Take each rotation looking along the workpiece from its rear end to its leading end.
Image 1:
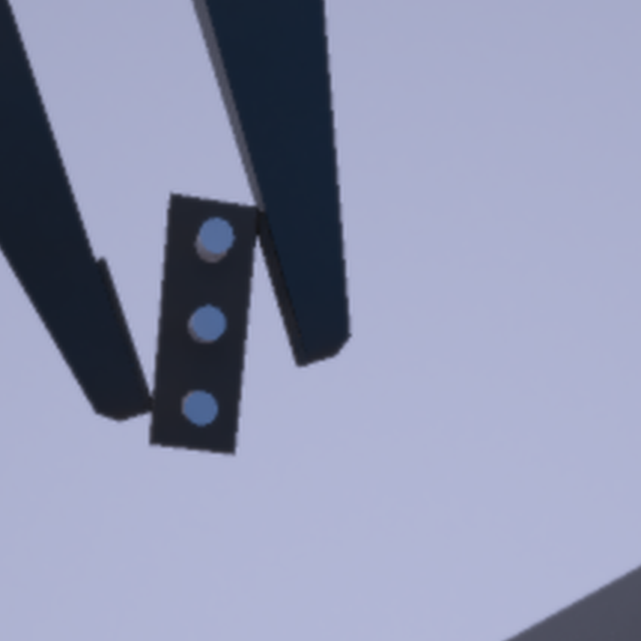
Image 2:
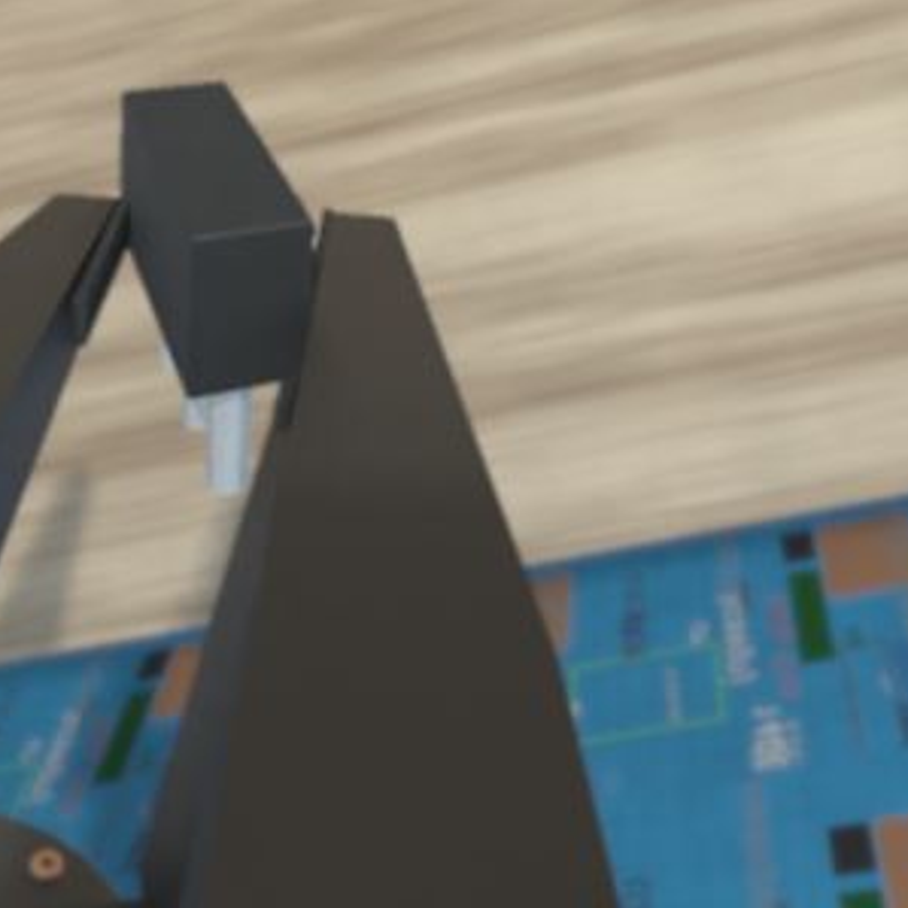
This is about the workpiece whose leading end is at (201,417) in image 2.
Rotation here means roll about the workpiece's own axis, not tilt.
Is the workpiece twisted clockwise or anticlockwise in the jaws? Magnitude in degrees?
anticlockwise, 24°
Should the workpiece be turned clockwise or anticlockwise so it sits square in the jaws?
clockwise
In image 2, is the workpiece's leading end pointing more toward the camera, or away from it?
away
